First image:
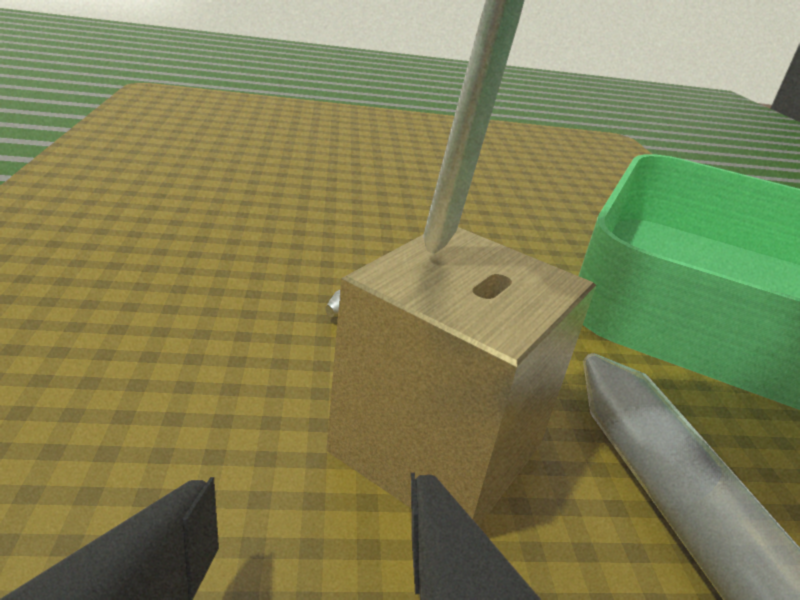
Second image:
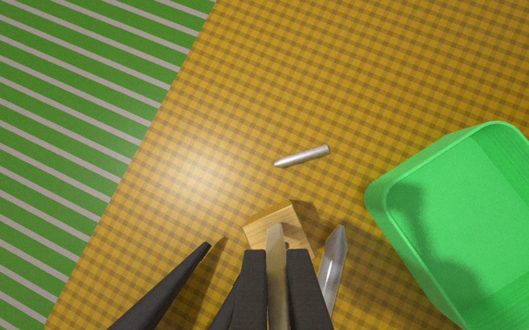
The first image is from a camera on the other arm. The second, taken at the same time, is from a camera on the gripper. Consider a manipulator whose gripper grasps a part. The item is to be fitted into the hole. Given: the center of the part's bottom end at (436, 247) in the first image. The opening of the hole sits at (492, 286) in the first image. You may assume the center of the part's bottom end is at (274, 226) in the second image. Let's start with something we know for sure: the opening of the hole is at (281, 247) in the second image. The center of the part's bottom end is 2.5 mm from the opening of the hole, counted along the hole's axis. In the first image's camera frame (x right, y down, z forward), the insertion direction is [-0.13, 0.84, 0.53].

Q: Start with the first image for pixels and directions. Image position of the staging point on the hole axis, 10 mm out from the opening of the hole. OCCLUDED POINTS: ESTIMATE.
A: (501, 247)
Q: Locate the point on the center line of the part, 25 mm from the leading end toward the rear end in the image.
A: (463, 151)
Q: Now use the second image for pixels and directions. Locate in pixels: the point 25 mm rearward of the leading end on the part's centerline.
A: (274, 238)
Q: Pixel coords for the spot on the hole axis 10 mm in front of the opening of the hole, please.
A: (281, 252)
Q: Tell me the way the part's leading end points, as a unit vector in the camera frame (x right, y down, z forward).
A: [0.03, 0.00, 1.00]
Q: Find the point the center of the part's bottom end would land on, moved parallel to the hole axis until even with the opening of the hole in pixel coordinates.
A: (274, 225)
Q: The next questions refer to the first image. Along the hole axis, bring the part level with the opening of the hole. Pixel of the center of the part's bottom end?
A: (434, 255)
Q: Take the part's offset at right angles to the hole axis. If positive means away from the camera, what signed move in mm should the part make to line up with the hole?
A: -9.0 mm
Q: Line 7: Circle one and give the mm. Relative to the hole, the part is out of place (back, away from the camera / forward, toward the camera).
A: Back, away from the camera, 9.0 mm
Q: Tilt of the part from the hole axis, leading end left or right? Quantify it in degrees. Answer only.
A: 5.0° left
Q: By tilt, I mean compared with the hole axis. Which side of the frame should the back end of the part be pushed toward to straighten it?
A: Left
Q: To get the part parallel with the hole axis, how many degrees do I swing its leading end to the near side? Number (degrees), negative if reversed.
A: +2.9
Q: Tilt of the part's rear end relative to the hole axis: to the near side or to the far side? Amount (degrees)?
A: 2.9° to the near side
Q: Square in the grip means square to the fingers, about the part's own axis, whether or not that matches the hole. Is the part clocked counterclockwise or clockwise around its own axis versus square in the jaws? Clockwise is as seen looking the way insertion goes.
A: Counterclockwise
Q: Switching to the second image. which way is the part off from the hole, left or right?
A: left
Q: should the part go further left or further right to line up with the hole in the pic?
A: further right
